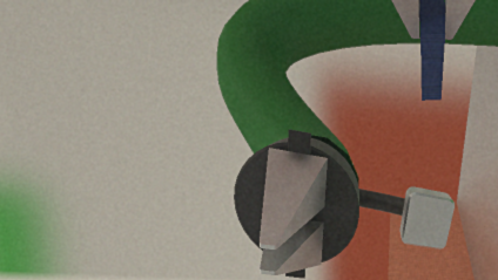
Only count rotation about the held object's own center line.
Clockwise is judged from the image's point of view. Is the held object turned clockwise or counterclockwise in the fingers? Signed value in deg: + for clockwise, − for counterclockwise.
-2
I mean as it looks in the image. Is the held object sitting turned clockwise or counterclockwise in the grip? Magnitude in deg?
2 degrees counterclockwise
